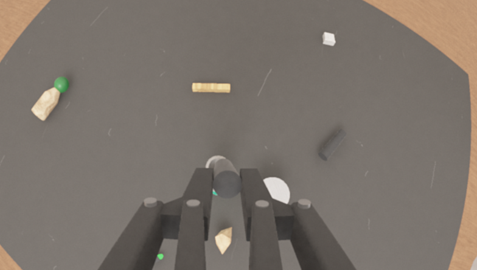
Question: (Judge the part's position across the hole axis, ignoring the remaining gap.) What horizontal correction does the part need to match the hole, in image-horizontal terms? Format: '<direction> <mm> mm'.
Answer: left 3 mm

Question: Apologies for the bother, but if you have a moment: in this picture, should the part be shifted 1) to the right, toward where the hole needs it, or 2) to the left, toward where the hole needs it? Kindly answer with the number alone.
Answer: 2

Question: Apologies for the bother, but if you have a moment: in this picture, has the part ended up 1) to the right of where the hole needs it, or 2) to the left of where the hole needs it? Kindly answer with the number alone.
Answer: 1

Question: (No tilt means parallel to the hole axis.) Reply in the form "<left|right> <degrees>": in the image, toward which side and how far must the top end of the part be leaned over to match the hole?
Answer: left 1.5

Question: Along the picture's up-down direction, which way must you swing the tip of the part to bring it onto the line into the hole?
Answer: Downward

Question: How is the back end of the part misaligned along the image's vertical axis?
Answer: Tilted down

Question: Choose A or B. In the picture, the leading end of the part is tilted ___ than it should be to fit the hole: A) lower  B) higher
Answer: B
